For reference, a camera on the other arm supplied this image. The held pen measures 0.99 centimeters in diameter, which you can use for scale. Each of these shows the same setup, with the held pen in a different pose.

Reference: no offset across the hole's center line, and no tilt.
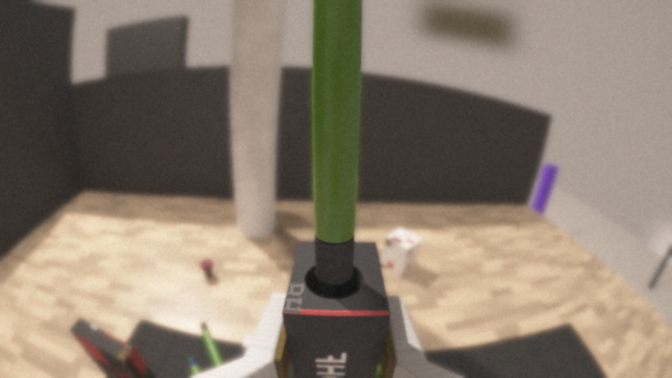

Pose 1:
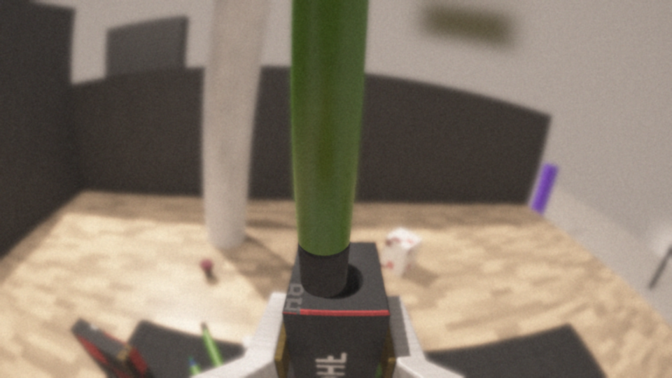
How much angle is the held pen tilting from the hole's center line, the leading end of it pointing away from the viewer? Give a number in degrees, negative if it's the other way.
+10

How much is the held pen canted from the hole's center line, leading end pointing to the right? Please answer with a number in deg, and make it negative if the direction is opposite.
-1

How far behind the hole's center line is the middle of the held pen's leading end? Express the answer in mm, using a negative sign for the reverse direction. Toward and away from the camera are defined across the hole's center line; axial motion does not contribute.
-11.1
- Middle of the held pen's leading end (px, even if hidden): [323, 281]
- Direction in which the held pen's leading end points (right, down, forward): [-0.04, 0.84, 0.54]
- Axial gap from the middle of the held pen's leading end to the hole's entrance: 8.7 mm

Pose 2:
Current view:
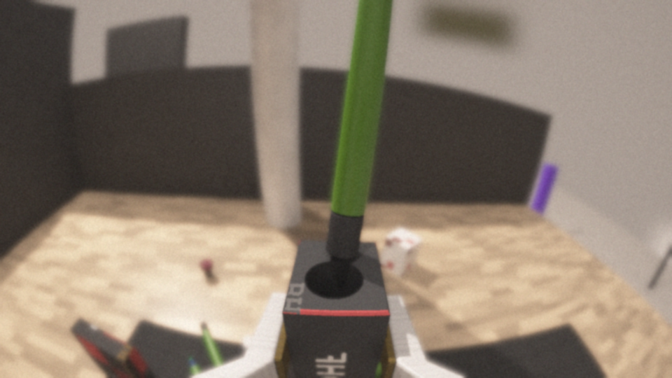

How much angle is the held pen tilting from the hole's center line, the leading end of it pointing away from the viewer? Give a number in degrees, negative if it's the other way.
-10

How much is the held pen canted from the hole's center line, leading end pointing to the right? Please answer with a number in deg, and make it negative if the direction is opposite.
-6

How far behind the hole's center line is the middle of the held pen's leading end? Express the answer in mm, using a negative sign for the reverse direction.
+10.4
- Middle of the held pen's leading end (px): [341, 253]
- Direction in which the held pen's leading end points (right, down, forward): [-0.13, 0.97, 0.22]
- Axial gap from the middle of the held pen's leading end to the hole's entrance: 0.9 mm

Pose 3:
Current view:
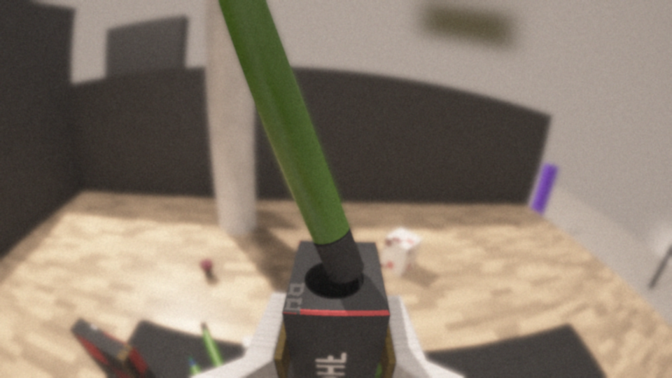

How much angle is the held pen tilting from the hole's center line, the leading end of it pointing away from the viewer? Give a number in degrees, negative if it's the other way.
0

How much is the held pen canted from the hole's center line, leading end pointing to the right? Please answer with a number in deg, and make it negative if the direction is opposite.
+20

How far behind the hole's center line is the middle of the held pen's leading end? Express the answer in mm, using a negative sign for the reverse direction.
+0.7
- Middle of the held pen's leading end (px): [347, 273]
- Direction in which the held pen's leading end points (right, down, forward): [0.32, 0.88, 0.35]
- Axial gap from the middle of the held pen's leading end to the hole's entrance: 1.5 mm

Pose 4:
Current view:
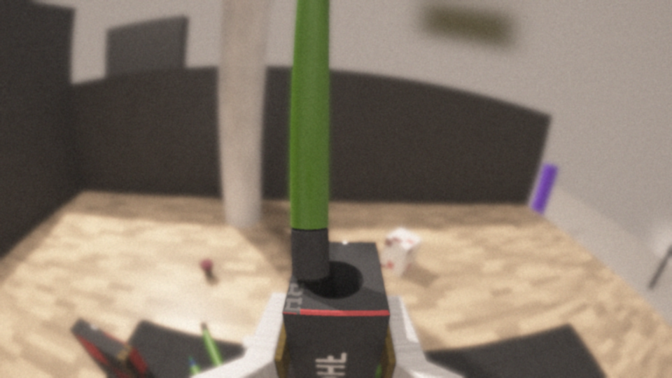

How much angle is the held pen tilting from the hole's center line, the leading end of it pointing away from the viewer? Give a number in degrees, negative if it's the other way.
-20

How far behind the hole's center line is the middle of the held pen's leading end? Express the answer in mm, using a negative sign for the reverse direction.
-0.6
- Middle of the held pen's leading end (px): [310, 276]
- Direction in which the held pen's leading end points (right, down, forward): [0.00, 1.00, 0.04]
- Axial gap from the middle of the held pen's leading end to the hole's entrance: 1.5 mm

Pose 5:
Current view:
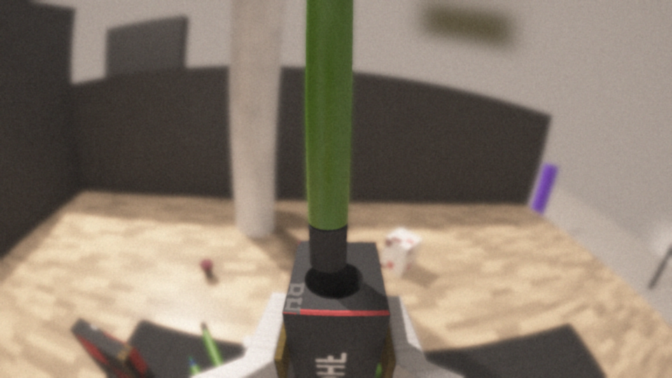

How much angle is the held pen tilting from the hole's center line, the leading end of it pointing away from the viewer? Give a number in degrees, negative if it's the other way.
0

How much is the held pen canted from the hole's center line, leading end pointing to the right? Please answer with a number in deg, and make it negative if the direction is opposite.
0

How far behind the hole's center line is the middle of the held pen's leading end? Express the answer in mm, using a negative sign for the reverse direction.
+2.1
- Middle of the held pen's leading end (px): [328, 263]
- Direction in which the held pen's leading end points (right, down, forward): [-0.01, 0.92, 0.38]
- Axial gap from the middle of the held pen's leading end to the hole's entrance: 3.4 mm

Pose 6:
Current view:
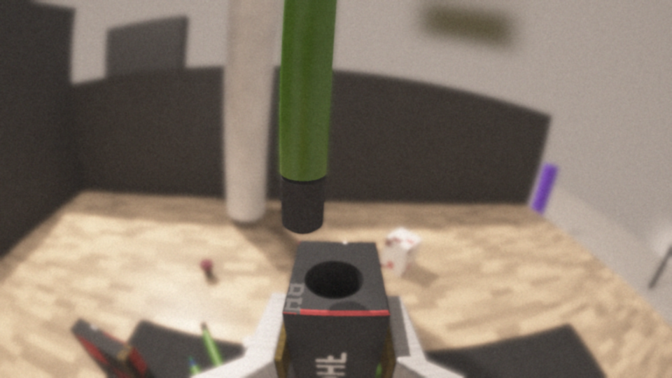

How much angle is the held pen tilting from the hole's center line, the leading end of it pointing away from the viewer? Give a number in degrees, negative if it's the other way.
+4

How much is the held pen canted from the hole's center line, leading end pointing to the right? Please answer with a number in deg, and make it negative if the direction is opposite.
-3

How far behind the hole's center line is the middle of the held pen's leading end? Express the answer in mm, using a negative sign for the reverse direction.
-0.2
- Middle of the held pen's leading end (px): [302, 224]
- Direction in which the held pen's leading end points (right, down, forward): [-0.07, 0.89, 0.45]
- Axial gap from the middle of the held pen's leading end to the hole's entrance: 17.1 mm

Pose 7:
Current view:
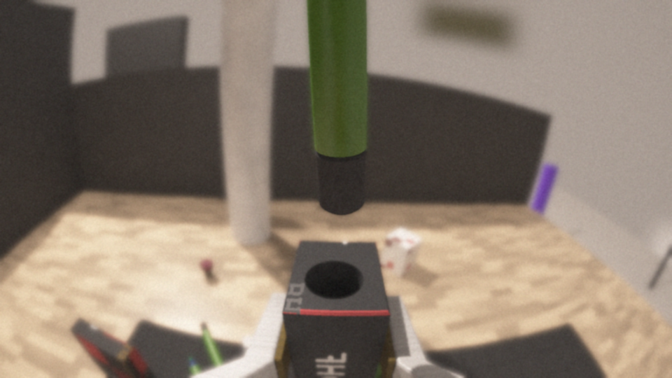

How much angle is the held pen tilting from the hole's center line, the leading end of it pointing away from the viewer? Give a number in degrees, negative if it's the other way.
+10

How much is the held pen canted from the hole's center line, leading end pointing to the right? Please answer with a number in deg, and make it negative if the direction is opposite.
+2

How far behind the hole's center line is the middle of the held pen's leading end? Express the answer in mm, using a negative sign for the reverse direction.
-3.0
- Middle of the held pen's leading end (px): [341, 204]
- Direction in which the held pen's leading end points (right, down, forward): [0.03, 0.84, 0.54]
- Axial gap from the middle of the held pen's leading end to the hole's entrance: 23.7 mm
